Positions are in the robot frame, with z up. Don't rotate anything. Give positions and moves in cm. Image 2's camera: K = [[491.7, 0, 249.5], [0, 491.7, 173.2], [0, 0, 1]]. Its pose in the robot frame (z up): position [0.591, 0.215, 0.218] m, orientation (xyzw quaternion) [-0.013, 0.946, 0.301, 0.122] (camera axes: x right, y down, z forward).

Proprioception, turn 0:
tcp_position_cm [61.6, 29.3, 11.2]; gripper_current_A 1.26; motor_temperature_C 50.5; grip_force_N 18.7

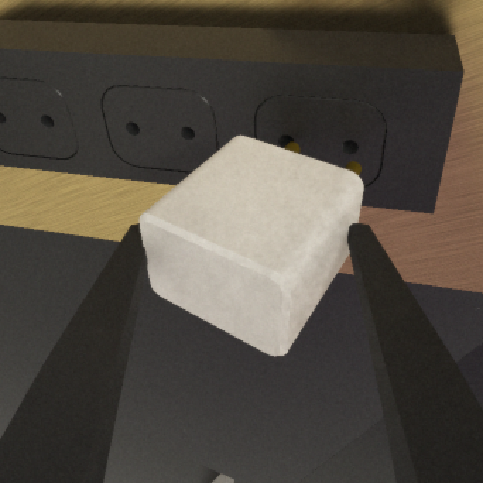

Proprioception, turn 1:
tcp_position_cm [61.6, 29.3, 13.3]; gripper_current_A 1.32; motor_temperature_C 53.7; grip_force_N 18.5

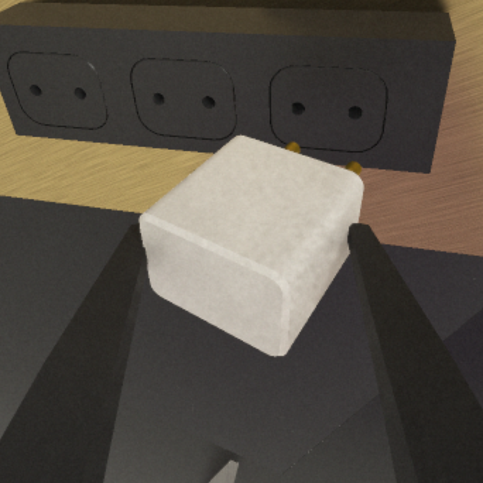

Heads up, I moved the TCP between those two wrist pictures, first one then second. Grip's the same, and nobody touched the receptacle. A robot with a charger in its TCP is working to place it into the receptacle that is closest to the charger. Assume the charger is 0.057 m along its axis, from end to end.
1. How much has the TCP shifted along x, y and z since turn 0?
[0.0, 0.0, 2.1]
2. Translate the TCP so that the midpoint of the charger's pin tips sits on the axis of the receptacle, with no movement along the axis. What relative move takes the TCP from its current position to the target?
[0.3, 0.0, 0.0]
